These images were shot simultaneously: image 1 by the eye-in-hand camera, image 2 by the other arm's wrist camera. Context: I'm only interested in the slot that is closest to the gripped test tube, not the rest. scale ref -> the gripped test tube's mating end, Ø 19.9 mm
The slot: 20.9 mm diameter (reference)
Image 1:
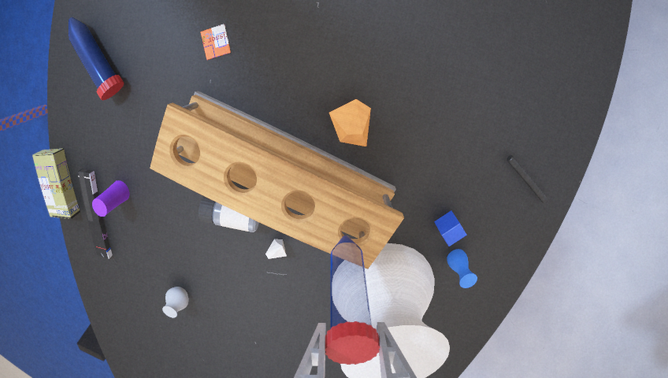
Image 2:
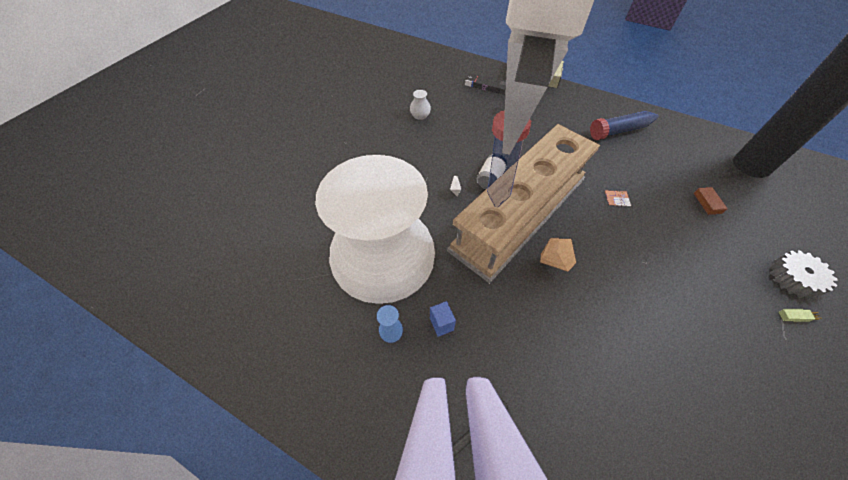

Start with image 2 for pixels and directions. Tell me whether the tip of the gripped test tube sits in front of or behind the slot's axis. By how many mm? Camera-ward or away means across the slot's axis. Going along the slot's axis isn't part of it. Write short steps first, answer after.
Image 2: tip at [496, 205], slot at [492, 218]
Image 1: tip at [345, 238], slot at [355, 232]
Let g be the gap along the axis, d the offset away from image 2's camera, and s the offset to the right in image 2
s ≈ 0.8 mm
In image 2 it looks 11.6 mm out along the axis: 0.62 g + 0.78 d = 11.6
In image 1 it looks -7.0 mm across the axis (right is positive): -0.99 d + 0.17 s = -7.0
Solving: g = 9.6 mm, d = 7.2 mm
So: Behind, 7.2 mm

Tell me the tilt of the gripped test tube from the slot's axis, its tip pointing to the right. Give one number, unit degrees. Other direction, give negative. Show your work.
Tip at [496, 205]
50 mm back along its center line: [504, 163]
If it were straight, that would be at [508, 163]
The difference has a component of 3.6 px to the left
At about 1.34 px/mm, that's 3.6 / 1.34 = 2.7 mm
Its rear end leans asin(2.7 / 50) = 3° that way, so its tip points to the right
So: 3
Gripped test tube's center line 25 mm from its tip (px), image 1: [347, 262]
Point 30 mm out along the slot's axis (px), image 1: [358, 257]
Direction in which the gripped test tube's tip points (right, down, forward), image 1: [-0.01, -0.44, 0.90]
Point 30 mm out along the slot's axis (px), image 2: [498, 195]
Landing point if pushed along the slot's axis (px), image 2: [494, 212]
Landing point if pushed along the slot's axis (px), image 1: [345, 231]
